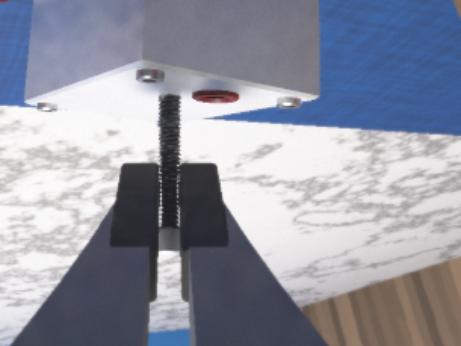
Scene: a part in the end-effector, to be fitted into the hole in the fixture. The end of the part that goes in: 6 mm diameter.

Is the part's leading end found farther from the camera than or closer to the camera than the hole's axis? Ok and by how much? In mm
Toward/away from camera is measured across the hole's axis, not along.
Closer, 3.8 mm
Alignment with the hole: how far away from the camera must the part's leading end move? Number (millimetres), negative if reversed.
3.8
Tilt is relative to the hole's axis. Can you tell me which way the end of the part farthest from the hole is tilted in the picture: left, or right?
Right
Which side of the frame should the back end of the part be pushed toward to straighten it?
Left
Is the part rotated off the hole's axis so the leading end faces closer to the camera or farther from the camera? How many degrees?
0°
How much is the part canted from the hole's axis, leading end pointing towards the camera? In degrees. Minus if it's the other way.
0
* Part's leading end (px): [169, 96]
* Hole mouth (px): [215, 99]
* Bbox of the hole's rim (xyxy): [202, 97, 228, 101]
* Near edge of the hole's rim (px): [215, 97]
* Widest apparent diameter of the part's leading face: 23 px
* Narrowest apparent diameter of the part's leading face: 4 px
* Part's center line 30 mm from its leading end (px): [169, 217]
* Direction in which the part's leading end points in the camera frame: [0.00, -0.98, 0.19]
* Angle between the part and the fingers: 60°
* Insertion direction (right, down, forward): [0.04, -0.98, 0.20]
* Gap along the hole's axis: 0.3 mm
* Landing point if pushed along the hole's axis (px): [169, 94]
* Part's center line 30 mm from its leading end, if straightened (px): [164, 217]
